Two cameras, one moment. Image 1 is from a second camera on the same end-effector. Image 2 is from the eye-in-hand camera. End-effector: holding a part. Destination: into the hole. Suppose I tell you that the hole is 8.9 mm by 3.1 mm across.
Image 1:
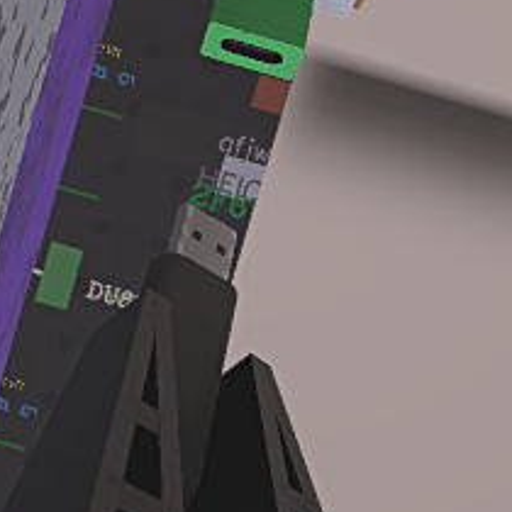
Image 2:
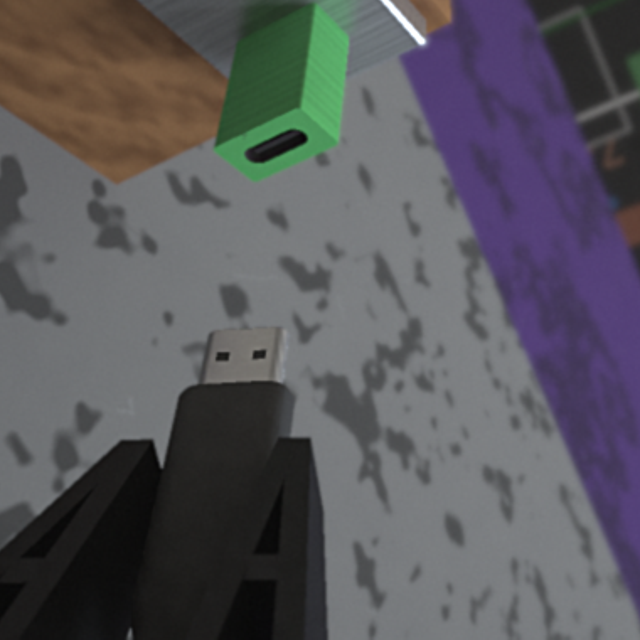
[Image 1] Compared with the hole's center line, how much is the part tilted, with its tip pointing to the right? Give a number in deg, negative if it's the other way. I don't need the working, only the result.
0

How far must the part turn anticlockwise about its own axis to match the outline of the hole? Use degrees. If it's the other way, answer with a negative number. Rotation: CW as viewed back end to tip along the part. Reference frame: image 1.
28

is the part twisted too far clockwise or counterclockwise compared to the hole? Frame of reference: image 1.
clockwise

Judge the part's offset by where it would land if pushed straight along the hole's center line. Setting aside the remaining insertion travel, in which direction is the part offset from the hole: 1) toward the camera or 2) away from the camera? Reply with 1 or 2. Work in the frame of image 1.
2

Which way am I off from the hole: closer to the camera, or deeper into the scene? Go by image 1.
Deeper into the scene.

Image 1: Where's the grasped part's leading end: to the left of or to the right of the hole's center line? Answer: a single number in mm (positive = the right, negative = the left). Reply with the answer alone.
-0.5
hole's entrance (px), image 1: (251, 51)
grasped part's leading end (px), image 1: (208, 220)
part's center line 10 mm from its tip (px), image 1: (189, 300)
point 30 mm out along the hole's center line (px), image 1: (205, 253)
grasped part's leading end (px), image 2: (249, 333)
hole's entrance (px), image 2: (275, 146)
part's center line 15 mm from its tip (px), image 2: (224, 472)
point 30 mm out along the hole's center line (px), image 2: (240, 368)
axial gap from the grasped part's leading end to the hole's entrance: 25.4 mm
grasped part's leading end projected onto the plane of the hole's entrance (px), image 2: (278, 152)
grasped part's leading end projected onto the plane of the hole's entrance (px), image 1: (247, 54)

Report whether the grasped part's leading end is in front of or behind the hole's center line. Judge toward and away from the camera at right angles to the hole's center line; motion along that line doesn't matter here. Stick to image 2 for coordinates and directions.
behind
